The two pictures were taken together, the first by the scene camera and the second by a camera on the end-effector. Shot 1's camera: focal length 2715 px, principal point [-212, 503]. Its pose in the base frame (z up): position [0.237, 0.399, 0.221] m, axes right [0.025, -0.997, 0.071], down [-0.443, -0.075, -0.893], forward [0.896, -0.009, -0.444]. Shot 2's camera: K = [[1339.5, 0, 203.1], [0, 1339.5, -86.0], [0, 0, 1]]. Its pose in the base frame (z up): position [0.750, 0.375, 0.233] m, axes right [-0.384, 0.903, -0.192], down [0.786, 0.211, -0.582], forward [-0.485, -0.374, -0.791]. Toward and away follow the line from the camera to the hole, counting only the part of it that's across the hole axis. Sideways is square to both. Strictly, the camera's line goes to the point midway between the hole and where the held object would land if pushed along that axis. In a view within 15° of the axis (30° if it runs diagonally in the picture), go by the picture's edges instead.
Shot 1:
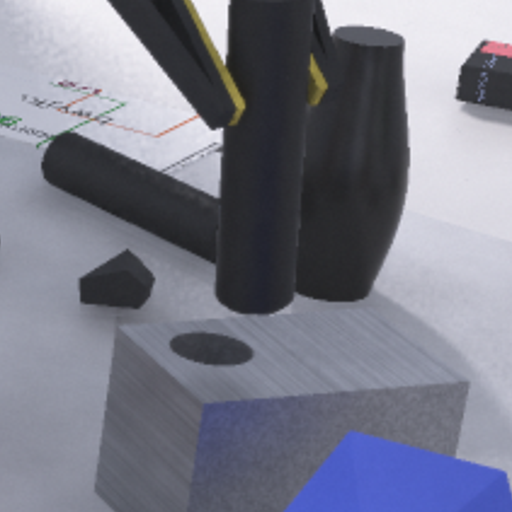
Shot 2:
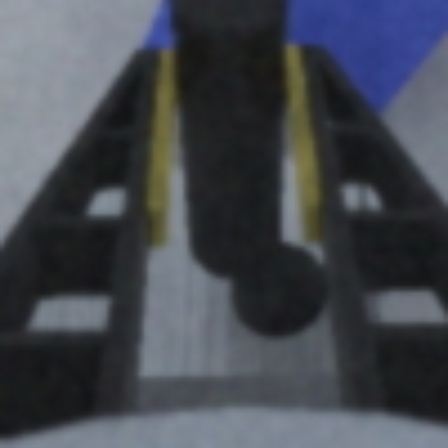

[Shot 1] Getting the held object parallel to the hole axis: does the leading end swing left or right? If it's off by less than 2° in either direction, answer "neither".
Left
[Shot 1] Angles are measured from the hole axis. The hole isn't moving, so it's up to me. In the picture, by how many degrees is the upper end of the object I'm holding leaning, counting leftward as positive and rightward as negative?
5°
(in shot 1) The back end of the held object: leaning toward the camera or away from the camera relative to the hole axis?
Toward
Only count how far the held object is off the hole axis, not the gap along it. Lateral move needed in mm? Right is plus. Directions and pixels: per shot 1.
-6.1 mm
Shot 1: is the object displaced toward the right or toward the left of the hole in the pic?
toward the right
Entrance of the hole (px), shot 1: [211, 348]
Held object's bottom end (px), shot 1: [254, 298]
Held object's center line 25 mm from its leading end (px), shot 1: [261, 174]
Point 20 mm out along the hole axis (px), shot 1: [227, 245]
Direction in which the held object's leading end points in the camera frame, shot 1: [0.05, 0.82, 0.57]
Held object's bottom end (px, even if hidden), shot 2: [234, 240]
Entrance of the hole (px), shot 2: [278, 289]
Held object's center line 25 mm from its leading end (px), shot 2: [232, 152]
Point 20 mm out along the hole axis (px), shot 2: [257, 238]
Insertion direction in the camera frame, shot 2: [0.19, 0.58, 0.79]
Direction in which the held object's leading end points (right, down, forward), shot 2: [0.03, 0.66, 0.75]
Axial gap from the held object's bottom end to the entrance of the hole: 11.0 mm
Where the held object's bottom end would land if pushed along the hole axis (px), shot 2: [247, 267]
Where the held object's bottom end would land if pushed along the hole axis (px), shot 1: [245, 354]
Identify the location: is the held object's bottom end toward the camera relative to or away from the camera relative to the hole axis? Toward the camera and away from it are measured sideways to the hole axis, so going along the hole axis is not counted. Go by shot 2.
Away
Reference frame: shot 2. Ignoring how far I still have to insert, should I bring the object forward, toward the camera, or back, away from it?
I should bring it forward.
